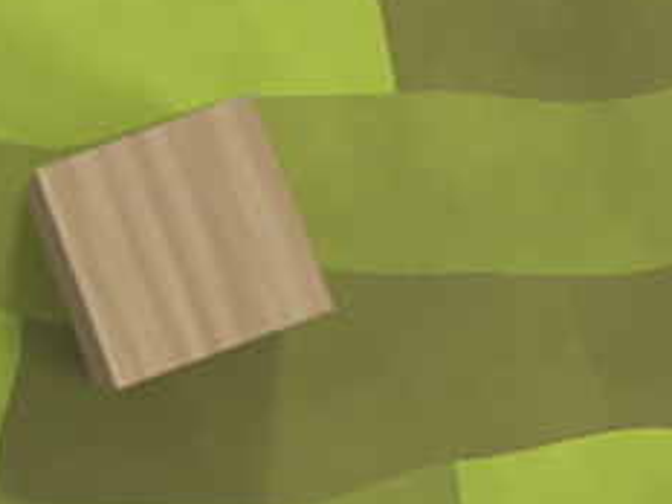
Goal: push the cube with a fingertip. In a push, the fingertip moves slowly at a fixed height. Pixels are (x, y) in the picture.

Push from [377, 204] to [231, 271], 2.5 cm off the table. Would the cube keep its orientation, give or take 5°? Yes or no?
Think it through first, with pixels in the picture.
In the picture, it goes mostly left.
The center of mass is at [167, 245].
The push's line passes below the center of mass.
Pushing left, below the center of mass, turns it clockwise.
Answer: No
